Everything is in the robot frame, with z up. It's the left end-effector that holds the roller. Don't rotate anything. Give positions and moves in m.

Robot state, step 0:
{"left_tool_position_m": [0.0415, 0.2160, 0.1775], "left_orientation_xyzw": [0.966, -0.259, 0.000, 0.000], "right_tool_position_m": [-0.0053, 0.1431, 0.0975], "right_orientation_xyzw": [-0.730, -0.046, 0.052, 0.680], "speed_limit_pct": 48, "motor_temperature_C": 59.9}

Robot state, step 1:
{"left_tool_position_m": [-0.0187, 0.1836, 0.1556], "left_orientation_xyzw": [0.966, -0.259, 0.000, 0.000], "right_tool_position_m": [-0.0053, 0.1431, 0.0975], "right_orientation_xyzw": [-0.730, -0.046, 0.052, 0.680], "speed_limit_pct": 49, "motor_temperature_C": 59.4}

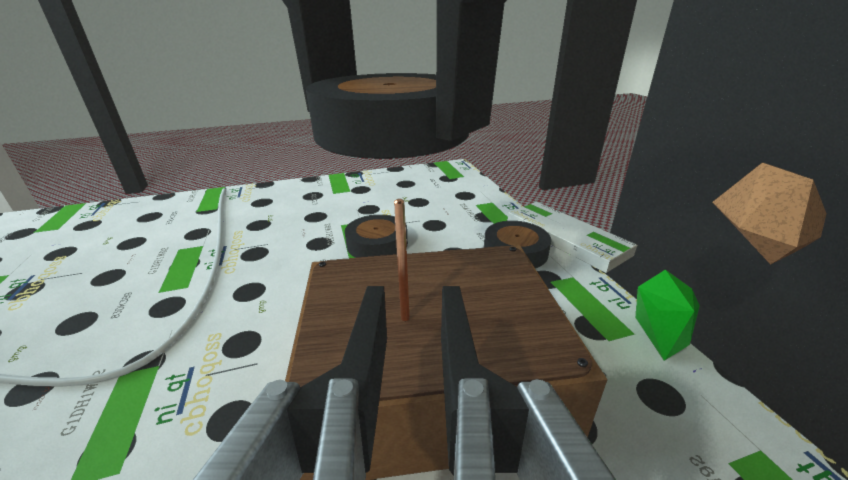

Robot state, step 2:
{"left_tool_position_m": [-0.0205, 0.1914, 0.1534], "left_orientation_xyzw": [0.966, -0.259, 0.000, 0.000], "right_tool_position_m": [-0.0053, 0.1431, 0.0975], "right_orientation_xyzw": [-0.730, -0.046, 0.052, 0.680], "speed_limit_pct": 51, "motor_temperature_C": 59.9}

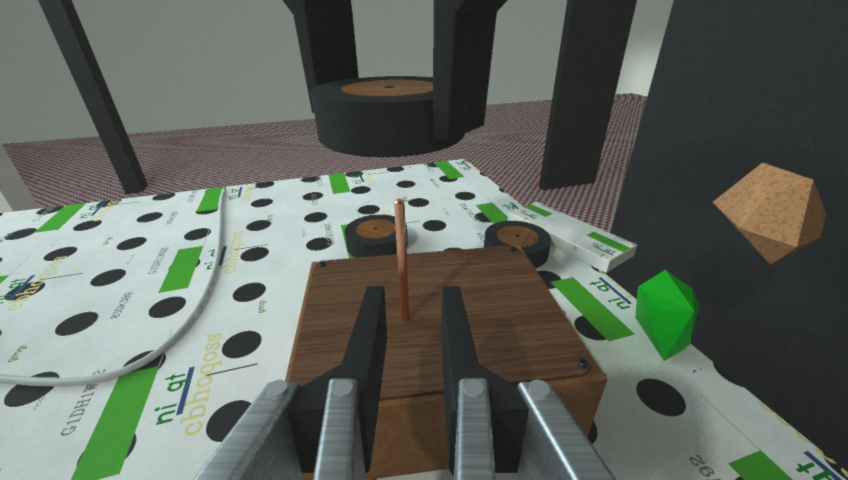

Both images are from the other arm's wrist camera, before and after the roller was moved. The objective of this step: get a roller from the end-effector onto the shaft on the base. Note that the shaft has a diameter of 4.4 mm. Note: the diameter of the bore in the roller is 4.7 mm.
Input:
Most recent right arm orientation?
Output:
[-0.730, -0.046, 0.052, 0.680]
